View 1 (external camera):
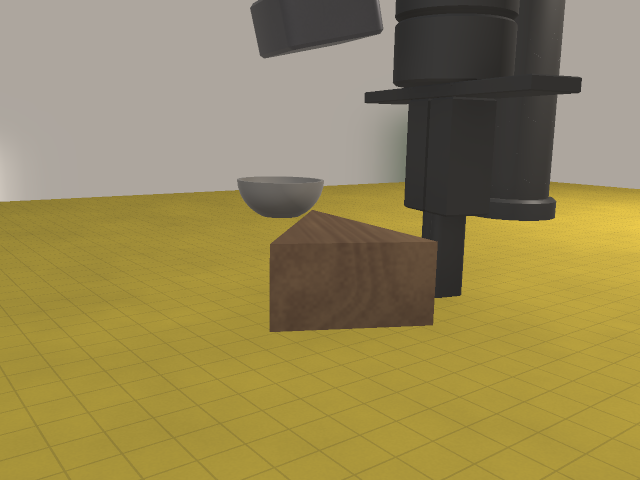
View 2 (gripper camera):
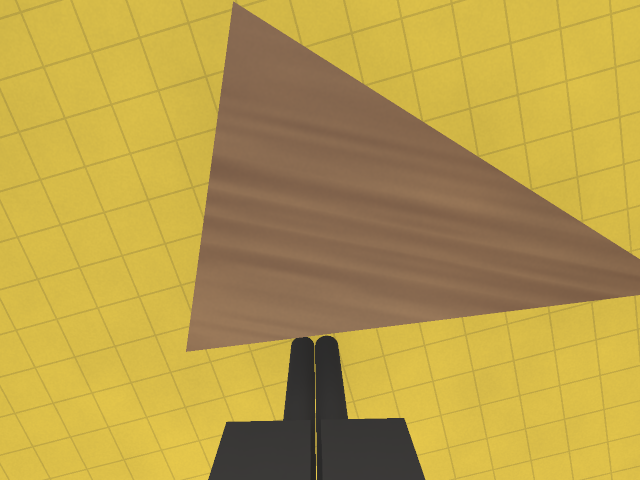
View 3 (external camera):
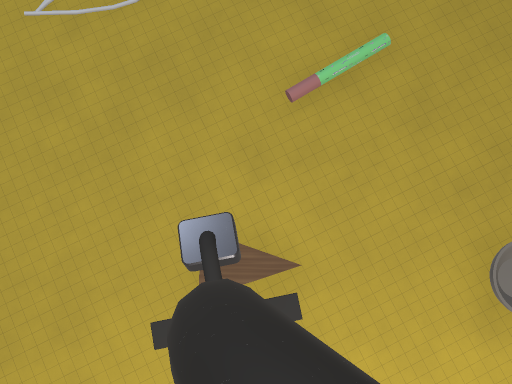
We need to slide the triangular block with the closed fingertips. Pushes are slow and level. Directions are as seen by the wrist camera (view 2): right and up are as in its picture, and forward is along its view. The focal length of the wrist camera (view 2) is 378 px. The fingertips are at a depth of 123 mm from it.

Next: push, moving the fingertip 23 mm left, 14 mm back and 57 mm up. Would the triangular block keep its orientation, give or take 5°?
No

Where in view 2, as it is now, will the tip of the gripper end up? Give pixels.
(235, 177)

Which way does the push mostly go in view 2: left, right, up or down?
up

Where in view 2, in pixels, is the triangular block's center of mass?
(364, 213)
